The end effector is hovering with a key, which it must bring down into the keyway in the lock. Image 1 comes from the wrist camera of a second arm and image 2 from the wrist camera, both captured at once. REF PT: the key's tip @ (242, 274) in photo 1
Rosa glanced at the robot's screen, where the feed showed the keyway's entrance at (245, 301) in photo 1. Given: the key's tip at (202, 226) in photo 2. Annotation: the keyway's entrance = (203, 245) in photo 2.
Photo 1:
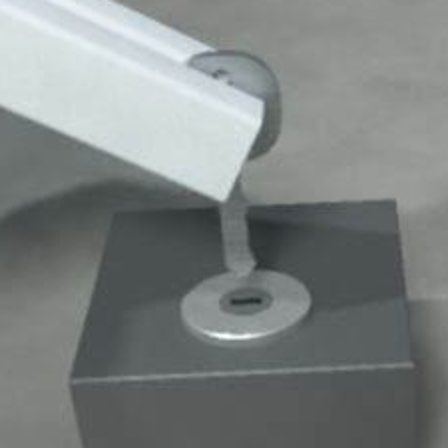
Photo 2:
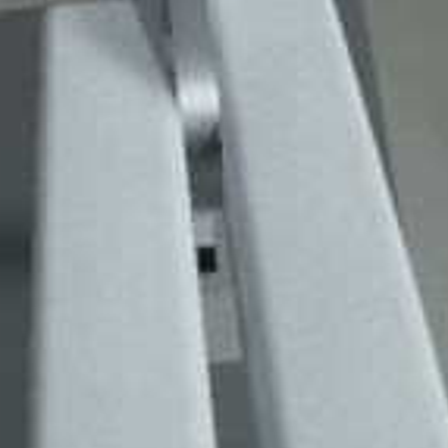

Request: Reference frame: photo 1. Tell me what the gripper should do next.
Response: It's lined up and straight, so slide it straight in.
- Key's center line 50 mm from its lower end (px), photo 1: (221, 62)
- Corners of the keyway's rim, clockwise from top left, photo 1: (230, 299), (261, 297), (261, 303), (229, 305)
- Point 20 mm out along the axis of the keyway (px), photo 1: (237, 225)
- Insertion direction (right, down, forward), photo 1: [0.03, 0.78, 0.63]
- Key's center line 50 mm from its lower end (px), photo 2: (190, 33)
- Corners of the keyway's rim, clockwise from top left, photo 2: (190, 218), (212, 216), (218, 272), (195, 274)
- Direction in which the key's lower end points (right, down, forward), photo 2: [0.07, 0.51, 0.86]
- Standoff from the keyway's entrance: 7.4 mm
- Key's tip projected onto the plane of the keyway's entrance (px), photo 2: (203, 245)
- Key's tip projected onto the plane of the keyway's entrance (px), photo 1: (245, 301)
